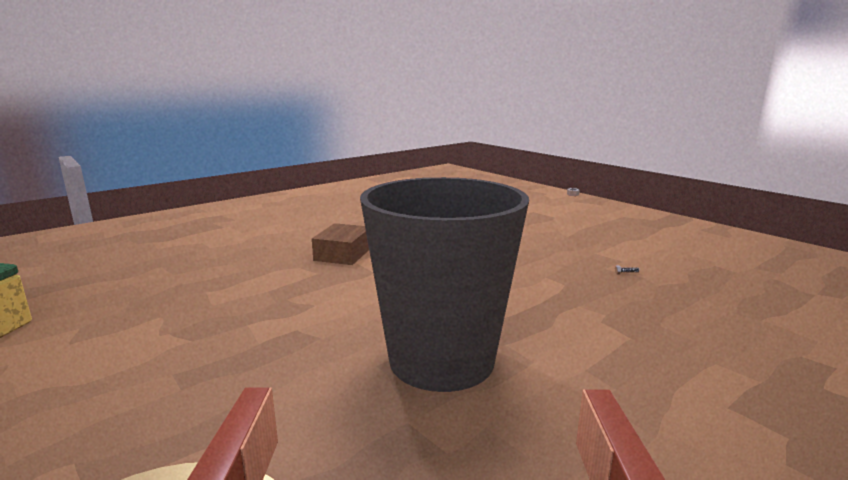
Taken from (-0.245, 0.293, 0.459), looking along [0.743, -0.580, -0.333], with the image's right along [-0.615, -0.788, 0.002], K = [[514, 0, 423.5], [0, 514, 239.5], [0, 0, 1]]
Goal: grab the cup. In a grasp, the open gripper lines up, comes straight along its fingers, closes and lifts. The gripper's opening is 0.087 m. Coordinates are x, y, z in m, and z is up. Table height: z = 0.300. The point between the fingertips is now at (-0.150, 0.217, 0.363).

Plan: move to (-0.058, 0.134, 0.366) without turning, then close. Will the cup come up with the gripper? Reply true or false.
true

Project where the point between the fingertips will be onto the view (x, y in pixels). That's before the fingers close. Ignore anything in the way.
(443, 252)

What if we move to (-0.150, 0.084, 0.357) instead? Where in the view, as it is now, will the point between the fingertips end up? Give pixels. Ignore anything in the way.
(664, 304)

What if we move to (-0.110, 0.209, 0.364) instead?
(374, 344)

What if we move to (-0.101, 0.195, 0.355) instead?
(394, 345)

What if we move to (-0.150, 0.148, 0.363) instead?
(575, 340)
